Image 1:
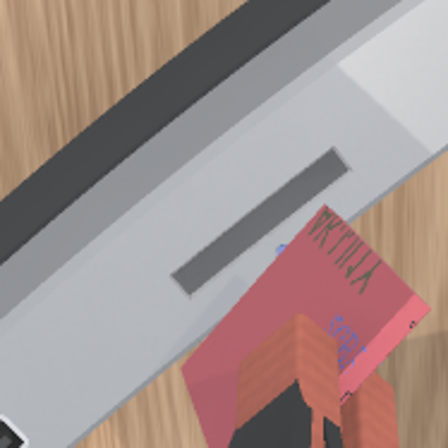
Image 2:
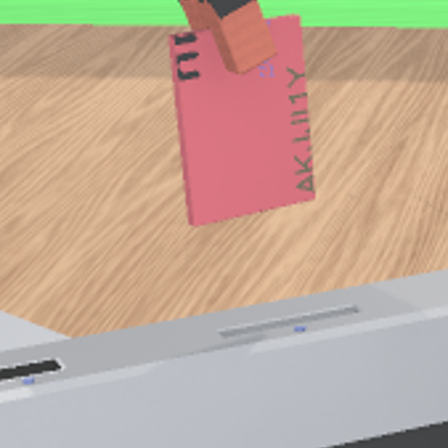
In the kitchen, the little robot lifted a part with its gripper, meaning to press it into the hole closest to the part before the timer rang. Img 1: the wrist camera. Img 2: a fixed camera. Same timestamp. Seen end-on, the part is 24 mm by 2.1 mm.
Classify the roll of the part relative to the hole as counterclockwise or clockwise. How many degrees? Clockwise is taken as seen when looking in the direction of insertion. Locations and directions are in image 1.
counterclockwise, 10.9°

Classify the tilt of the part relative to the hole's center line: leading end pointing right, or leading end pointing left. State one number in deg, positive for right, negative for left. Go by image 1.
1.8

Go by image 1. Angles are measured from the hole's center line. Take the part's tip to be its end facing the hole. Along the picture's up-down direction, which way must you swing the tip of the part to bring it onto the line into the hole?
Upward

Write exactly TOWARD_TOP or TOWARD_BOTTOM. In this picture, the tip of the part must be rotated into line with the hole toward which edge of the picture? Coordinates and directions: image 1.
TOWARD_TOP

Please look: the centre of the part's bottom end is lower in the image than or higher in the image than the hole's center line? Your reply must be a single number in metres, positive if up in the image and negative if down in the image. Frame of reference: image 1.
-0.001

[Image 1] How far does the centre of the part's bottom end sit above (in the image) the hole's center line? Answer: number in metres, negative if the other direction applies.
-0.001
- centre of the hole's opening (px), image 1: (260, 222)
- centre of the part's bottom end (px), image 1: (257, 291)
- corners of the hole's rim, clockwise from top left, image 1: (171, 276), (333, 149), (349, 171), (189, 296)
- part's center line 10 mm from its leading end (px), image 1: (276, 321)
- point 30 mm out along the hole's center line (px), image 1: (325, 306)
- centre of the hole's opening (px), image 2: (290, 320)
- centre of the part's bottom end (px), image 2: (253, 212)
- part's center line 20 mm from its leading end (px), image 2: (242, 96)
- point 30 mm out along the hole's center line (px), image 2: (278, 155)
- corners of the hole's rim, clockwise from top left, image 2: (217, 330), (353, 304), (361, 311), (224, 337)
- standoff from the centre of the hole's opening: 0.020 m
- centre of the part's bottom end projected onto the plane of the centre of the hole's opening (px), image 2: (261, 322)
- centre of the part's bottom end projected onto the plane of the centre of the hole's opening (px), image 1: (222, 236)
